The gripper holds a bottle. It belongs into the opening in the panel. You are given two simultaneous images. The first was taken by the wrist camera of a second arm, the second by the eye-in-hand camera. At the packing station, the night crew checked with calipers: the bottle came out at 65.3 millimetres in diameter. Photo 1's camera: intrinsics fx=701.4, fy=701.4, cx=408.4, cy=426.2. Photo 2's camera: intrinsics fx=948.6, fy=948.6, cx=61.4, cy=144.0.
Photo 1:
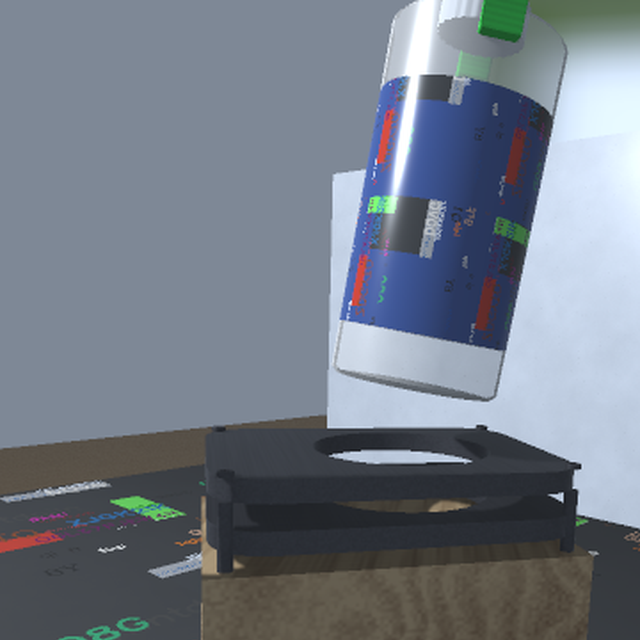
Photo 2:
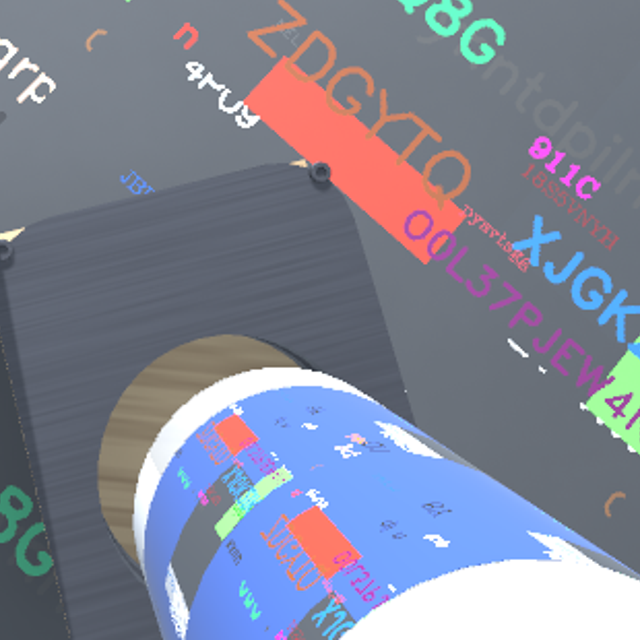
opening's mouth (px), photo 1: (401, 447)
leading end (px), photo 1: (413, 385)
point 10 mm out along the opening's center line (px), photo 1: (402, 421)
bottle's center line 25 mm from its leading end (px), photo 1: (425, 321)
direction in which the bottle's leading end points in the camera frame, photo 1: [-0.19, 0.97, 0.12]
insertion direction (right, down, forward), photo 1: [-0.04, 0.99, 0.15]
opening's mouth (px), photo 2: (236, 476)
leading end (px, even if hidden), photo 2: (278, 513)
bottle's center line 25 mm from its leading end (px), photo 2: (313, 559)
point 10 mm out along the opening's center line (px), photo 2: (245, 483)
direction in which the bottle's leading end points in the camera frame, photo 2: [-0.05, 0.02, 1.00]
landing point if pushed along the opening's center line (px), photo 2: (253, 492)
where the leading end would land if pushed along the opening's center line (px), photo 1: (410, 445)
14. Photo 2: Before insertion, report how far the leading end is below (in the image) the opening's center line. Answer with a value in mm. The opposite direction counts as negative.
3.8
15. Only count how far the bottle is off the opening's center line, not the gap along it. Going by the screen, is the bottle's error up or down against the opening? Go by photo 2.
The error is down on the screen.
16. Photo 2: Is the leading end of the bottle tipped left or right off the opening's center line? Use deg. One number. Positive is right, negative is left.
-1
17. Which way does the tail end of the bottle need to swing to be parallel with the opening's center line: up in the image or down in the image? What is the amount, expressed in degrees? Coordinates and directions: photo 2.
9 degrees up
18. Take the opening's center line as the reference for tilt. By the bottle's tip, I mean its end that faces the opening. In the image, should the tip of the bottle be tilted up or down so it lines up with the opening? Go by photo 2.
down
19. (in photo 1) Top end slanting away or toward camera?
away
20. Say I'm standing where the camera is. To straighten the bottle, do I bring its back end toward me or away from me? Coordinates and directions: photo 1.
Toward
